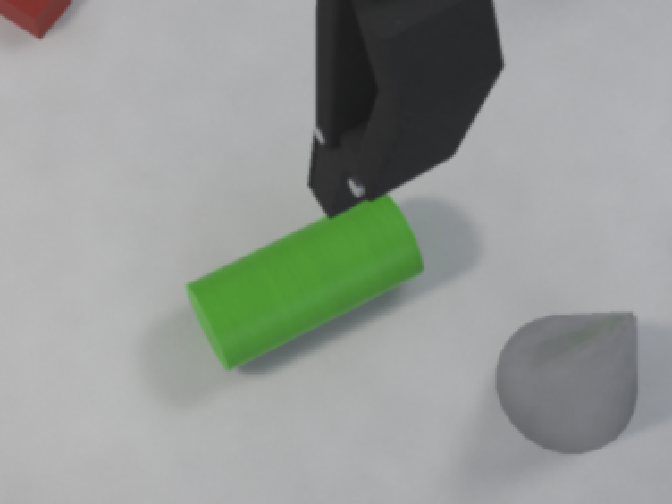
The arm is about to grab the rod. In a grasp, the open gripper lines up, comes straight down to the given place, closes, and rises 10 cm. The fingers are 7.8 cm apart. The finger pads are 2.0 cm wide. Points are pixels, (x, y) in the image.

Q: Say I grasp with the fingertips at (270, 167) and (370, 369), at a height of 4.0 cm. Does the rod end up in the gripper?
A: No.
